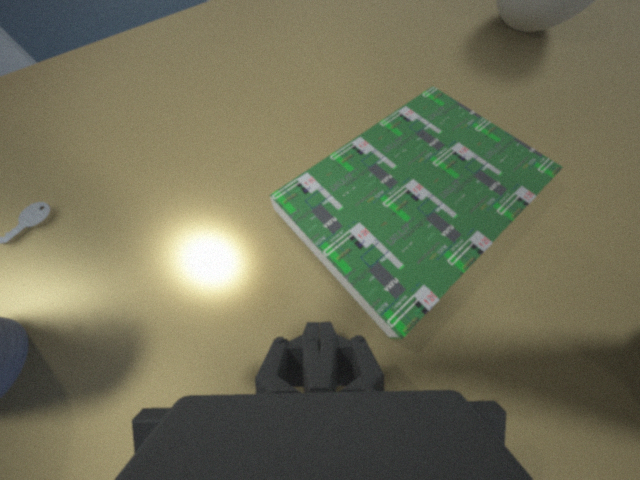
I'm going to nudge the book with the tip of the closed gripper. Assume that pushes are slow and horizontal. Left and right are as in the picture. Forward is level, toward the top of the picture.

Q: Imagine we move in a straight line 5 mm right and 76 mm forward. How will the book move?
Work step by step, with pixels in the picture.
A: The push goes from (319, 337) to (326, 228).
In the picture, it goes mostly up.
The center of mass is at (415, 189).
The push's line passes left of the center of mass.
Pushing up, left of the center of mass, turns it clockwise.
Answer: It slides, and turns clockwise by about 15° (seen from above).
